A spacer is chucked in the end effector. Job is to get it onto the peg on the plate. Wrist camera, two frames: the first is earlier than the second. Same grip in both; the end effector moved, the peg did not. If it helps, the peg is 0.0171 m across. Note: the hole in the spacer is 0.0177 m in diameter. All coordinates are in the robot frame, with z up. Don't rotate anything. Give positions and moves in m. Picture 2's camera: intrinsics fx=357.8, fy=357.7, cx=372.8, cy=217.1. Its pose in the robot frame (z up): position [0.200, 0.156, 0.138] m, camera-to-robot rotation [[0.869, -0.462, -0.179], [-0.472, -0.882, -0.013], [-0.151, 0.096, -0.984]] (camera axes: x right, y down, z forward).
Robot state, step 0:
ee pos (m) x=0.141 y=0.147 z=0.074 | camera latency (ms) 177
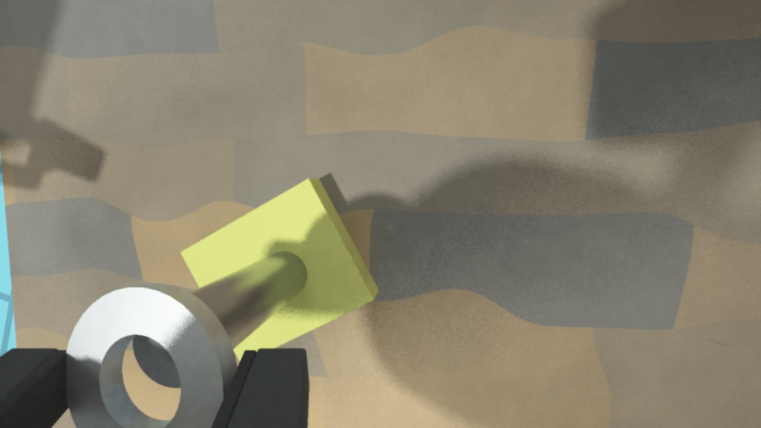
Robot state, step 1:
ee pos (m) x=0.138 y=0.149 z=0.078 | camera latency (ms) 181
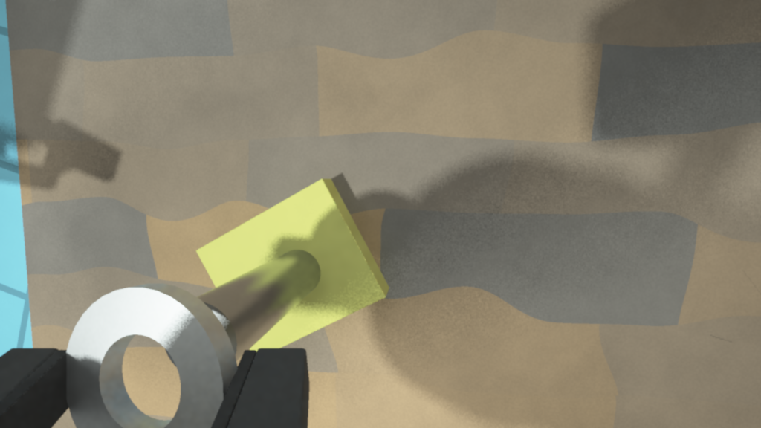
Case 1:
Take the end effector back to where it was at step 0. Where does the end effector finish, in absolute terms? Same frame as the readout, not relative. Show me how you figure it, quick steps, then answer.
Now at x=0.138 y=0.149 z=0.078
Move by x=0.003 y=-0.002 z=-0.004
x: 0.138 + 0.003 = 0.141
y: 0.149 - 0.002 = 0.147
z: 0.078 - 0.004 = 0.074
Answer: x=0.141 y=0.147 z=0.074
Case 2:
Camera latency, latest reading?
181 ms
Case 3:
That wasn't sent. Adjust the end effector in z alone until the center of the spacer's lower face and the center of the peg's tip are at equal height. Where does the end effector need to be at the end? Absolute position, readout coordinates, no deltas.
x=0.138 y=0.149 z=0.070
